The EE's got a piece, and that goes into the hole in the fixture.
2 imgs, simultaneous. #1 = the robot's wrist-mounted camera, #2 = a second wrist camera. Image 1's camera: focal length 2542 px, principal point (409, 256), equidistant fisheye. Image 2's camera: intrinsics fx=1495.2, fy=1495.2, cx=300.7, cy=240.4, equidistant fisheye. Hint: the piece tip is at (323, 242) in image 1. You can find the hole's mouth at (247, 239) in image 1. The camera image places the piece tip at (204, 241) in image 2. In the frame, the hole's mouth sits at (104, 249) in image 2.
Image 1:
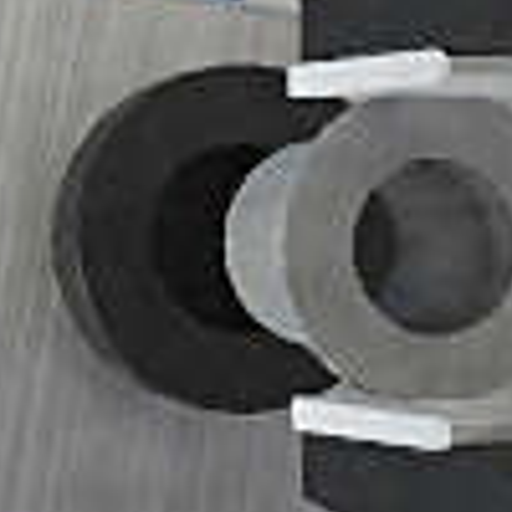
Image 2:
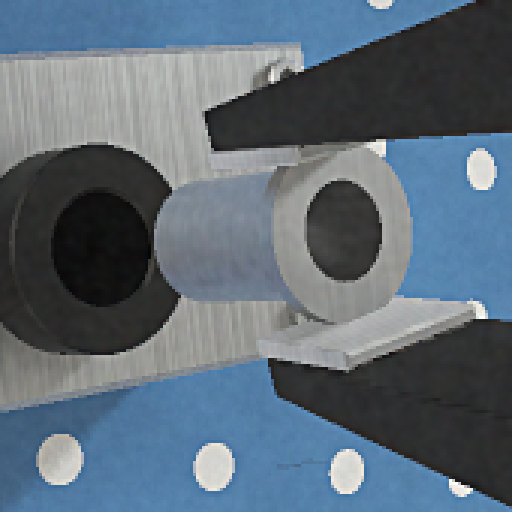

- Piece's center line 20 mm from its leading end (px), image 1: (419, 246)
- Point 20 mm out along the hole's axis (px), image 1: (322, 241)
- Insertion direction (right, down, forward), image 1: [-0.31, -0.01, 0.95]
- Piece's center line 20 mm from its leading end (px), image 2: (323, 232)
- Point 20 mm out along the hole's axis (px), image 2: (202, 241)
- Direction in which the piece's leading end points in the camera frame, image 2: [-0.64, 0.04, 0.77]
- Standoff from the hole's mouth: 20.4 mm
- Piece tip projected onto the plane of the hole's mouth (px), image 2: (104, 248)
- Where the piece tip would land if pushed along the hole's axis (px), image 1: (247, 240)

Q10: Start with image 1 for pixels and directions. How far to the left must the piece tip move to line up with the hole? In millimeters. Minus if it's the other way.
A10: 0.0
